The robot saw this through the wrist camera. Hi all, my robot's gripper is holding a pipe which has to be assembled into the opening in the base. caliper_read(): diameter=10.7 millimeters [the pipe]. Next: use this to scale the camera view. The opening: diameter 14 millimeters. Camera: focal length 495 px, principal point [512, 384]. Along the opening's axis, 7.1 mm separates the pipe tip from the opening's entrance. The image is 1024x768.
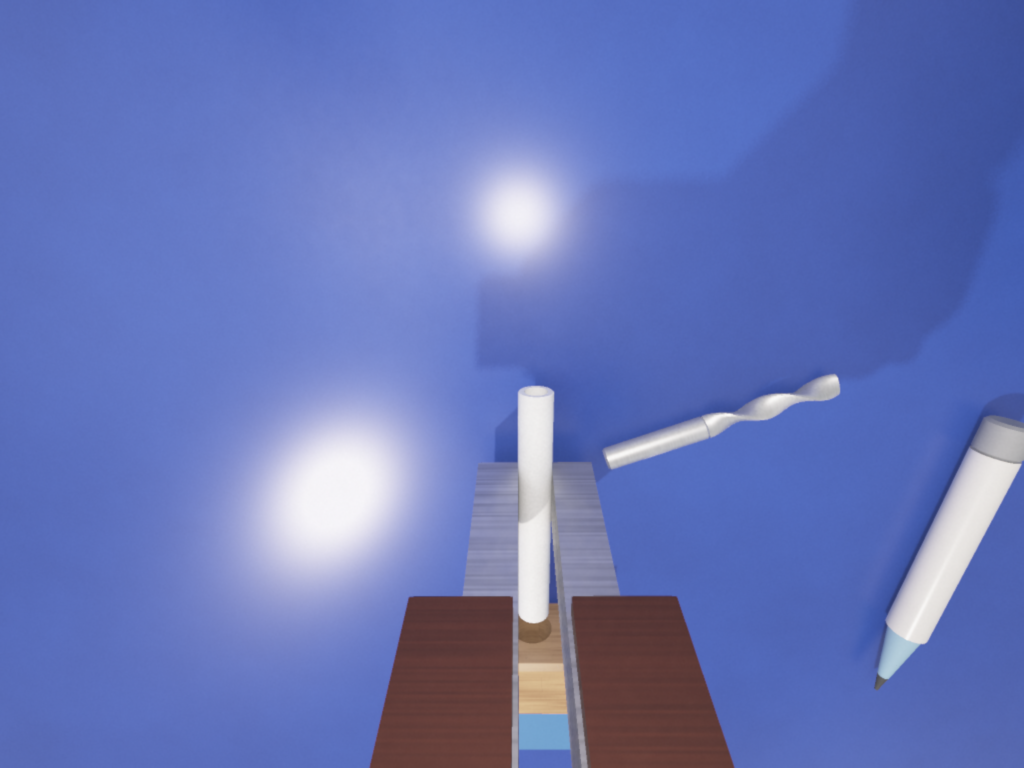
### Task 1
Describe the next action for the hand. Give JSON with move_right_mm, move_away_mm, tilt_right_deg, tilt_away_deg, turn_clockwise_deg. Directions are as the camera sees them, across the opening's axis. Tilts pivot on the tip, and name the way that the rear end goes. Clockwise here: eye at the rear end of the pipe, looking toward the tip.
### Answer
{"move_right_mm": -0.5, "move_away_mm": -0.3, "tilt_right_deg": -1, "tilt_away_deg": 0, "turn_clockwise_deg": 0}
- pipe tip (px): [533, 610]
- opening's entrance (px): [532, 627]
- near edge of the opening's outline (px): [532, 643]
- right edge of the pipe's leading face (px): [548, 611]
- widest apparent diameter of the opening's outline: 39 px
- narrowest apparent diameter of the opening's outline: 31 px
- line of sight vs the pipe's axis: 46°
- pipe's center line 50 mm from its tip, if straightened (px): [533, 486]
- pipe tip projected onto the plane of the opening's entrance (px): [533, 626]
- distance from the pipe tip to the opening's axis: 1 mm
